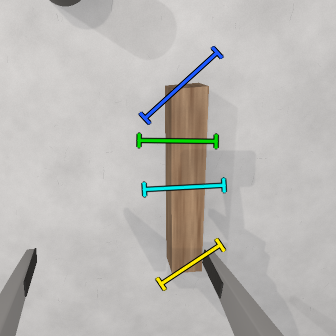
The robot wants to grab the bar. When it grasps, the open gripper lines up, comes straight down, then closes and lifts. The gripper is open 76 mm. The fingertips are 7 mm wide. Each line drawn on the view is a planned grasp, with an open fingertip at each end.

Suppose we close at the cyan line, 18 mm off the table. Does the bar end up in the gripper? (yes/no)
yes
